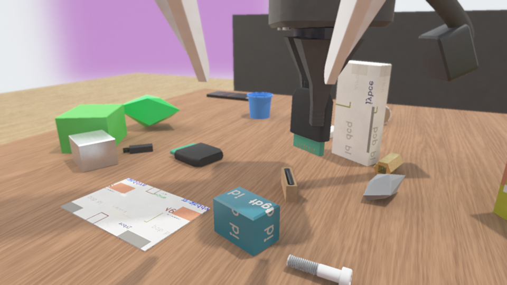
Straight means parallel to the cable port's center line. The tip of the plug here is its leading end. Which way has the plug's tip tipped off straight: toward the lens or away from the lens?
Toward the lens, by 3°.
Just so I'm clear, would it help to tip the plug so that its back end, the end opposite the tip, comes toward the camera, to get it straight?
Yes
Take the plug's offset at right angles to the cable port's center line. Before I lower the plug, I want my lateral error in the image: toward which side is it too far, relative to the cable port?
The right.
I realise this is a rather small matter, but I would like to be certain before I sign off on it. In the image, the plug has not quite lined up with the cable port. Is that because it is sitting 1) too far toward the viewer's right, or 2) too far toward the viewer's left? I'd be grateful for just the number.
1
